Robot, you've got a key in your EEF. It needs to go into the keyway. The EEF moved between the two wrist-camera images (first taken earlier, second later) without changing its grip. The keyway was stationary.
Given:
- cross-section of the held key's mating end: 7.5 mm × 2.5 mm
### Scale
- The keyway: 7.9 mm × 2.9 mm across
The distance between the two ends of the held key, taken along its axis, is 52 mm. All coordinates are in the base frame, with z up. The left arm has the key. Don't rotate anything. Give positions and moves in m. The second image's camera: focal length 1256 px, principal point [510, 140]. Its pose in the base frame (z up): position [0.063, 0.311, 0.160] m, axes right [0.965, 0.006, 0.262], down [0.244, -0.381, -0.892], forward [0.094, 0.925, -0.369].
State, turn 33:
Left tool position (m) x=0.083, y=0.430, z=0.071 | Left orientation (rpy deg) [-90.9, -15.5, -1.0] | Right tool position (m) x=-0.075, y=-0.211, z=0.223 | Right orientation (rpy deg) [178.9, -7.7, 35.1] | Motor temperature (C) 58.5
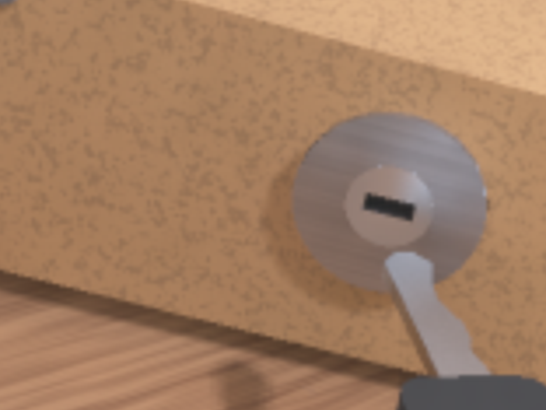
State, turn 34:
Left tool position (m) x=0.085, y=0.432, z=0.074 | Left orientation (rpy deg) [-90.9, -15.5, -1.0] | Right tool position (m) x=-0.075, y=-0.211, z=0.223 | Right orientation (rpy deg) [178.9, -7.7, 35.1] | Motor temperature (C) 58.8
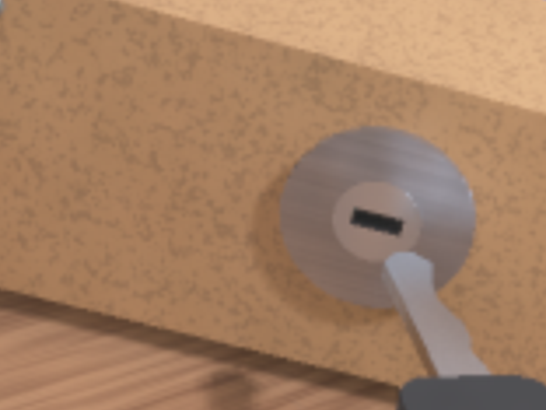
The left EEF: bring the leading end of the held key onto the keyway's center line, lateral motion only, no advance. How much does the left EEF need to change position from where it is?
x=-0.005, y=0.000, z=0.001

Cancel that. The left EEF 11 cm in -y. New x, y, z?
x=0.085, y=0.322, z=0.074

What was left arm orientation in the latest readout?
[-90.9, -15.5, -1.0]
